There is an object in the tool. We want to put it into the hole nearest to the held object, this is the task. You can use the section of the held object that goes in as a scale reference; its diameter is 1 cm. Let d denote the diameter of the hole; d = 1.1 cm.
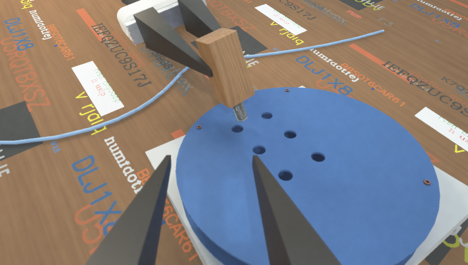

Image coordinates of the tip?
x=242, y=118

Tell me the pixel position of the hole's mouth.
x=237, y=128

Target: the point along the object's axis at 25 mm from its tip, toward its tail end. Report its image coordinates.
x=234, y=94

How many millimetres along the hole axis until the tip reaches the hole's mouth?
9.2 mm

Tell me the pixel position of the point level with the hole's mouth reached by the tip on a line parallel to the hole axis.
x=242, y=126

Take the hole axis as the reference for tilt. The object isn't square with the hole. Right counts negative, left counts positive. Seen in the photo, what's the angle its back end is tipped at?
13°

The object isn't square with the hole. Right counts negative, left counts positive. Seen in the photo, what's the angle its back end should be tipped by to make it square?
-13°

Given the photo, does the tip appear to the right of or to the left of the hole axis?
Right

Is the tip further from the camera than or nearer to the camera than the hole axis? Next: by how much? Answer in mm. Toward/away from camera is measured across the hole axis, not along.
Further, 2.8 mm

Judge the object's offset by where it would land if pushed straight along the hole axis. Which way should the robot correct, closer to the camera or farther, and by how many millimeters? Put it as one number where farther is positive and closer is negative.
-2.8 mm

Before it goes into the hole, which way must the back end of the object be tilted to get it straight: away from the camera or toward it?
The back end must be tilted 6° toward the camera.

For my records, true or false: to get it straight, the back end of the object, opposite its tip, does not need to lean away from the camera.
True

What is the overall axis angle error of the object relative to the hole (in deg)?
14°
